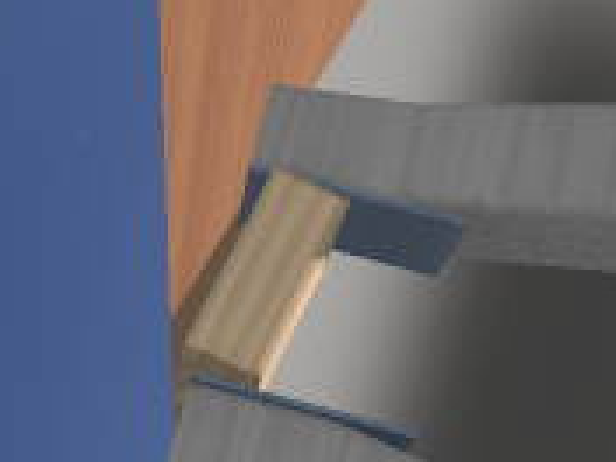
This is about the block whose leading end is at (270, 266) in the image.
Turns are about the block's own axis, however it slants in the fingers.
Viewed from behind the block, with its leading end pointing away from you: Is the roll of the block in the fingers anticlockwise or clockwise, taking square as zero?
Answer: Anticlockwise
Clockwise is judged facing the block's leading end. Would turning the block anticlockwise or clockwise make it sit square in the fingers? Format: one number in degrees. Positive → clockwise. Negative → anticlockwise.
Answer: -11
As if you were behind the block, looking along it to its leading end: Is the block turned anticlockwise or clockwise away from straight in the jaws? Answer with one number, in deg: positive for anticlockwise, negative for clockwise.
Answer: +11
